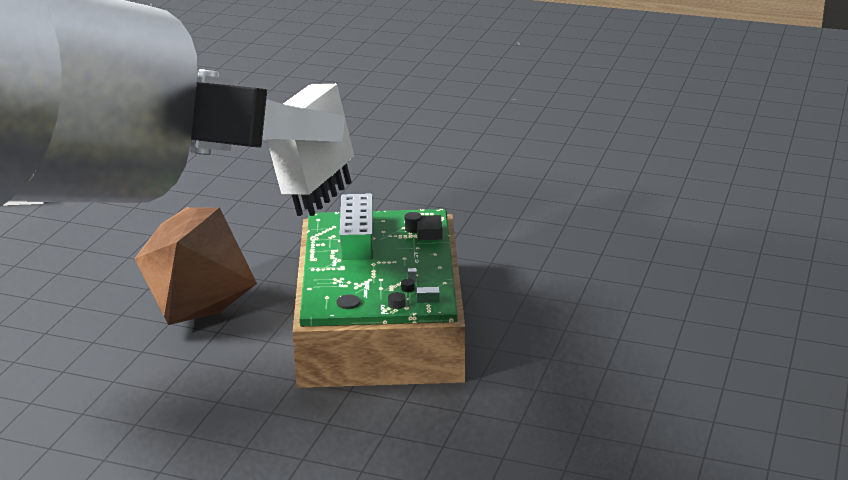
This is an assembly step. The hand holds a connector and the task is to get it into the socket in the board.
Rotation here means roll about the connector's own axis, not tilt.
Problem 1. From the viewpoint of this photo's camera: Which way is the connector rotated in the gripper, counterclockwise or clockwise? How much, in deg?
0°
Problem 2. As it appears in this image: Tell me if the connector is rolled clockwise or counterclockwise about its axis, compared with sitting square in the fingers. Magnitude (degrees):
0°
